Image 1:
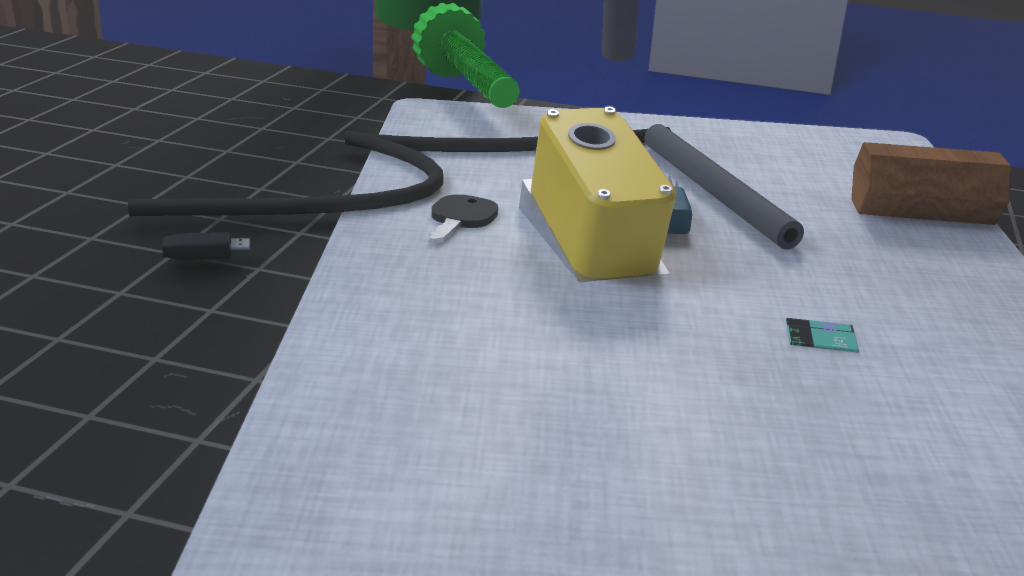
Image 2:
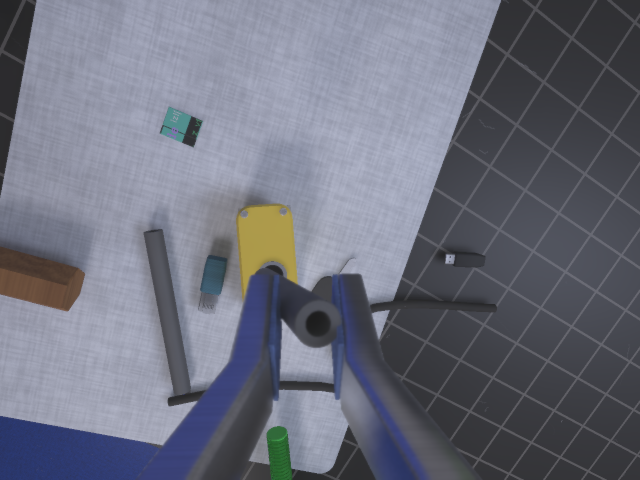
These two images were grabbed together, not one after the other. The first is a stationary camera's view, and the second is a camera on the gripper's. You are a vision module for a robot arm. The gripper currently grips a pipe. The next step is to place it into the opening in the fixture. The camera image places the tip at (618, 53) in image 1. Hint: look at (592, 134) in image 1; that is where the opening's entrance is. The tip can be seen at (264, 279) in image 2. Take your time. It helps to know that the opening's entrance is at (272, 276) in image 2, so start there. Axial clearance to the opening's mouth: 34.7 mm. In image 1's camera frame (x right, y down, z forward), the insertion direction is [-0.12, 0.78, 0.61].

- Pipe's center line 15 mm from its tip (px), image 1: (620, 14)
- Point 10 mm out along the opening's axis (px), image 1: (596, 111)
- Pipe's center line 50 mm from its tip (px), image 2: (278, 290)
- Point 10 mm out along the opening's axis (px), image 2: (272, 277)
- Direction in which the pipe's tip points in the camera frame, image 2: [-0.24, 0.00, 0.97]
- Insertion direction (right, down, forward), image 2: [-0.11, -0.01, 0.99]
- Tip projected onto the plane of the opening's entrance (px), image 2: (265, 273)
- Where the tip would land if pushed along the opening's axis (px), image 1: (603, 137)

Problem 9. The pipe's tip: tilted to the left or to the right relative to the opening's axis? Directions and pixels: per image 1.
Right

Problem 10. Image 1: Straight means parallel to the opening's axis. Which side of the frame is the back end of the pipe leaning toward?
Left
